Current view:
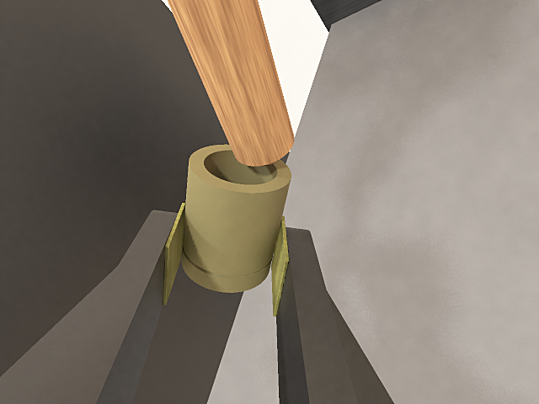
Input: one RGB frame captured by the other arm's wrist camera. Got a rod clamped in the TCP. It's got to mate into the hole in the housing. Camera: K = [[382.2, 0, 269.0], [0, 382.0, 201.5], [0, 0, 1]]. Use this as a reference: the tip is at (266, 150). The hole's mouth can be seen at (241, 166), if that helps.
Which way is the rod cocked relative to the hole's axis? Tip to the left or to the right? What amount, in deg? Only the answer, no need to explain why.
23.6° right
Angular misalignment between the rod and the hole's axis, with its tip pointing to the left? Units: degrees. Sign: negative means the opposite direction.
-23.6
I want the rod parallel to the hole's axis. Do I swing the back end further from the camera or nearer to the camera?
Further
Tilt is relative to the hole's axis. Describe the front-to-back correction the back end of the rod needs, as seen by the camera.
Leaning away from the camera
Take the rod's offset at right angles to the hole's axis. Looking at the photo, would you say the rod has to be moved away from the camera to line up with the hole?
No
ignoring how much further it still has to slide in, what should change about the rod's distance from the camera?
make it closer
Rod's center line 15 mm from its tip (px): (242, 83)
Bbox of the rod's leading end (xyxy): [245, 136, 287, 166]
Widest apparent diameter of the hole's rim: 74 px
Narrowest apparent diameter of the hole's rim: 33 px
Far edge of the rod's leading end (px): (265, 137)
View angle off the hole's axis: 63.8°
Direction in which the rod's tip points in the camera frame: [0.25, 0.65, 0.72]
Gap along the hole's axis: 2 mm
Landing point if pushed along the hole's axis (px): (264, 161)
